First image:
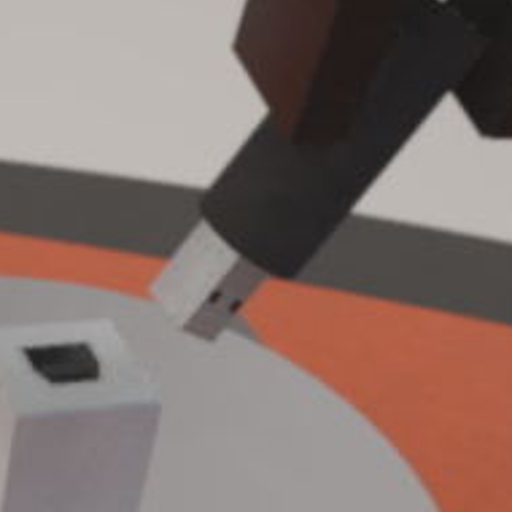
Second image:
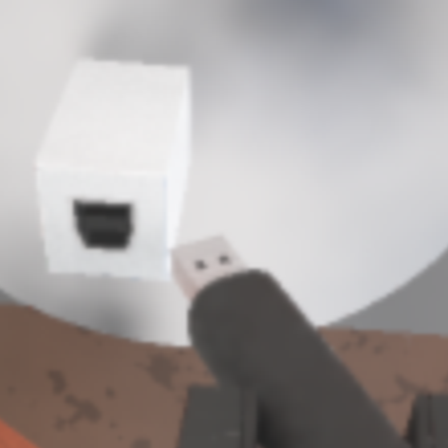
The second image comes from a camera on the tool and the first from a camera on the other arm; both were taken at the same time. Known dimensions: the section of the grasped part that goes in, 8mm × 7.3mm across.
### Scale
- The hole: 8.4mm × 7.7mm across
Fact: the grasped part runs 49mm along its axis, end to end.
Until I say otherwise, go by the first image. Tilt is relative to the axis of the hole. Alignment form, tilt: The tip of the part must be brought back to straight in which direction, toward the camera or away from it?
The tip must be brought back 12° away from the camera.
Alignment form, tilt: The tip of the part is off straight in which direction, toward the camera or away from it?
The tip is off straight by 12° toward the camera.
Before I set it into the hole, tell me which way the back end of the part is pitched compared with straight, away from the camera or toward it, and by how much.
Away from the camera by 12°
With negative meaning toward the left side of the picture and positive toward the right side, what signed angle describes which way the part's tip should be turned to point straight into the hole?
+26°
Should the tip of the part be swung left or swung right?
It should be swung right.
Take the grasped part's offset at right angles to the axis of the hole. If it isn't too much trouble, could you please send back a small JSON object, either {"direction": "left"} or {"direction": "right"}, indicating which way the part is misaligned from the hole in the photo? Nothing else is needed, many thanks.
{"direction": "right"}
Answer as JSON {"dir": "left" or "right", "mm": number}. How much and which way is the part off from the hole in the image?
{"dir": "right", "mm": 12.7}
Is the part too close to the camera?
No.
